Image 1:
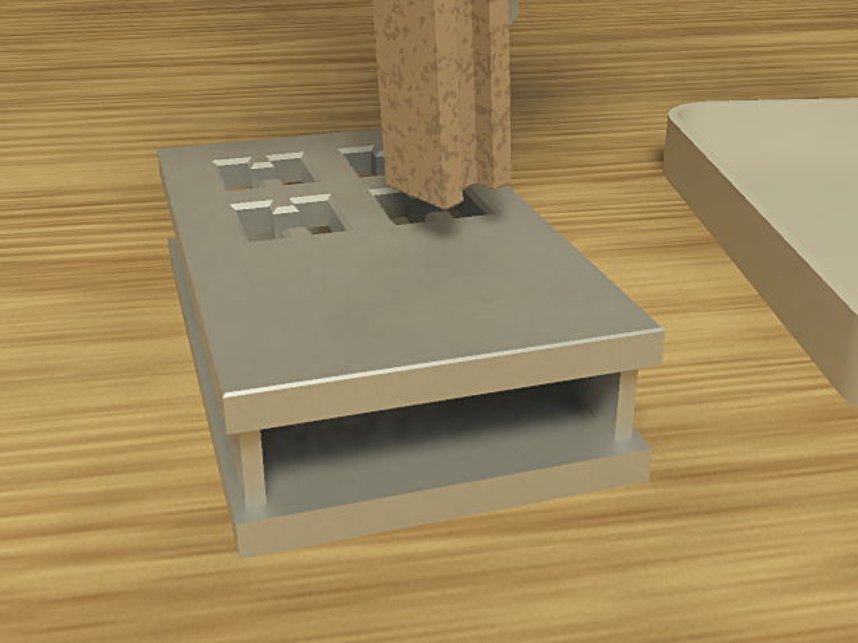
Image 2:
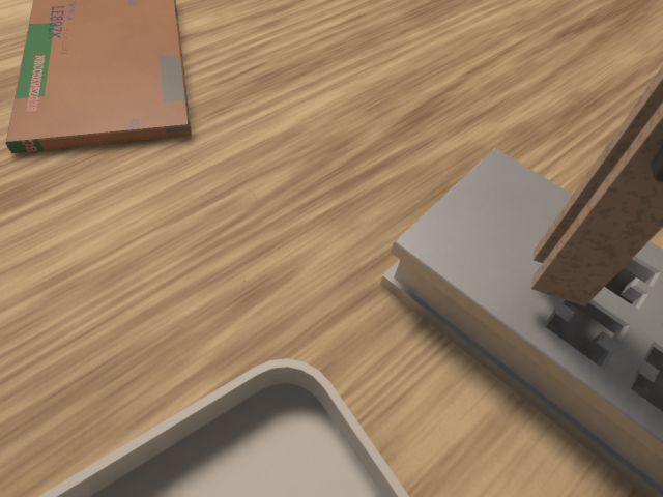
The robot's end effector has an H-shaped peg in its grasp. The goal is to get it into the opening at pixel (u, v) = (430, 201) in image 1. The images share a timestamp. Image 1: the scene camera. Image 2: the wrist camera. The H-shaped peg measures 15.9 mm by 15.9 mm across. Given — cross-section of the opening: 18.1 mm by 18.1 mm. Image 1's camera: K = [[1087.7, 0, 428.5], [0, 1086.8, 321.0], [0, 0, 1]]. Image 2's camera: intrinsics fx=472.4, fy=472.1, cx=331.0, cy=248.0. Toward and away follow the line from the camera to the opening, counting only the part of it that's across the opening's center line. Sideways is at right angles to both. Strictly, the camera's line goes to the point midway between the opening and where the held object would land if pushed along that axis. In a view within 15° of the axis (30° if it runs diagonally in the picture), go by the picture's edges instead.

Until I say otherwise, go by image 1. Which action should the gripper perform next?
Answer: Swing the H-shaped peg's back end 3 degrees to the right and 3 degrees away from the viewer, pivoting on its lower end. Twist it 23 degrees clockwise, as seen from its back end. Shift the H-shaped peg 3 mm to the left and 15 mm away from the viewer. Then guide it straight in.
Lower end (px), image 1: (448, 186)
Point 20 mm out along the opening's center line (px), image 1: (430, 100)
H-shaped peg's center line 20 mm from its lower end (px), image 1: (443, 77)
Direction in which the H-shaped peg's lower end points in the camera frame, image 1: [0.05, 0.87, 0.50]
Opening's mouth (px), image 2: (586, 325)
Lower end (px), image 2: (557, 278)
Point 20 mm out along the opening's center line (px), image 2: (625, 293)
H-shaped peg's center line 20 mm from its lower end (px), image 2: (591, 236)
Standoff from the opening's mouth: 8 mm
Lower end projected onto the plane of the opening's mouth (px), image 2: (544, 292)
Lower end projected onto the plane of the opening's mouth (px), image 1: (448, 230)
